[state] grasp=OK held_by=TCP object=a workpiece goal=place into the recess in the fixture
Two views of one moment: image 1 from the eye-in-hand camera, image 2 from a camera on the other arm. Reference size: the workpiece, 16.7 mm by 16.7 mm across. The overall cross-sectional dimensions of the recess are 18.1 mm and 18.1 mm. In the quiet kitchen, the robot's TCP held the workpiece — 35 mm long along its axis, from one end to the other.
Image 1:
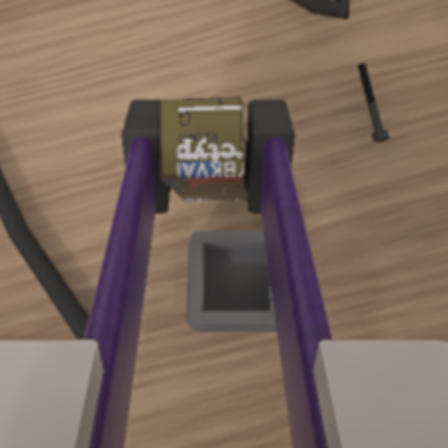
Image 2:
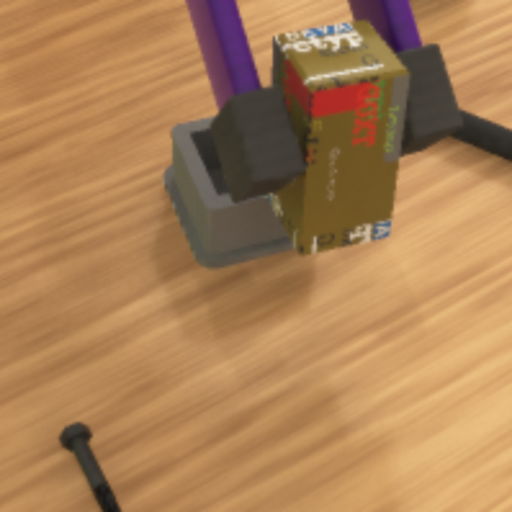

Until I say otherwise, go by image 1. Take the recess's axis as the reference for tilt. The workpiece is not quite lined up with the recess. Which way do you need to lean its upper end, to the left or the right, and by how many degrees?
To the right, 2°
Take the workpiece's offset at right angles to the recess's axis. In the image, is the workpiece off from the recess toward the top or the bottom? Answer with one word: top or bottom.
top
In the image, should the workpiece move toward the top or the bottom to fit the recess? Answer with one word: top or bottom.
bottom
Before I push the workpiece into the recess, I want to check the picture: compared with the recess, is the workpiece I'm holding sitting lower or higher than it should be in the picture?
higher
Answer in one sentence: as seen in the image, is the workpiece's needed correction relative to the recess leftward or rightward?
Its needed correction is rightward.
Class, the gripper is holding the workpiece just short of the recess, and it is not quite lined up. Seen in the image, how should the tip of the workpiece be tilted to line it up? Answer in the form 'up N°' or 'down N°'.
down 6°
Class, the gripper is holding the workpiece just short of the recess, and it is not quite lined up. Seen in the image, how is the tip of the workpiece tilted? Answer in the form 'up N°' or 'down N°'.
up 6°
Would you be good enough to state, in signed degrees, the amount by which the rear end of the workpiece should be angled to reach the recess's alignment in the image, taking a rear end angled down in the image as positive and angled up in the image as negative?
-6°
